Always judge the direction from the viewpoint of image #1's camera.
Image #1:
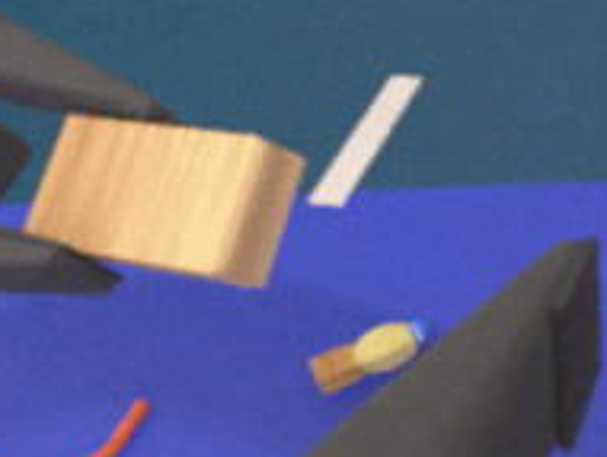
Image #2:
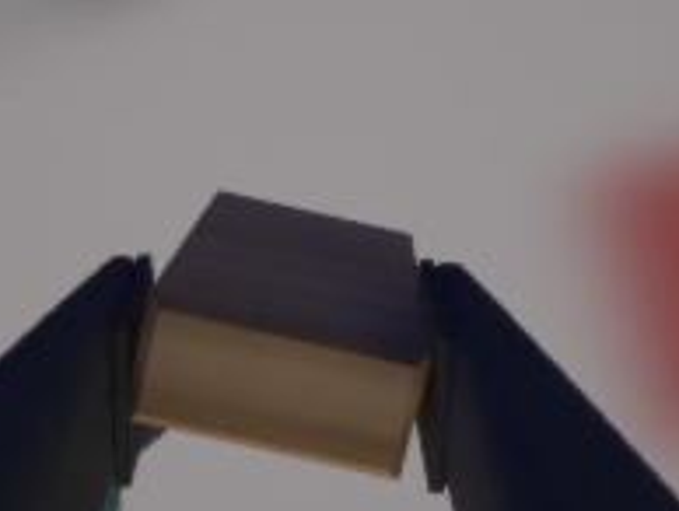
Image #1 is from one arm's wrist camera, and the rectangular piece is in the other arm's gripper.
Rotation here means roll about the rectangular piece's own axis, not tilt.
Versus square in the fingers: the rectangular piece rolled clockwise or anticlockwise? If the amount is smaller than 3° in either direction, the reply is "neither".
anticlockwise

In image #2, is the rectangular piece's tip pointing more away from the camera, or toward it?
away
